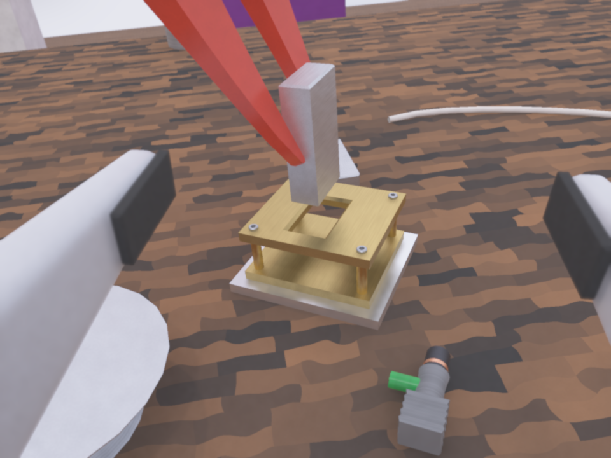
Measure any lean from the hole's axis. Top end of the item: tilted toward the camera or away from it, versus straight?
Toward

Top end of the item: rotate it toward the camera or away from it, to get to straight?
Away
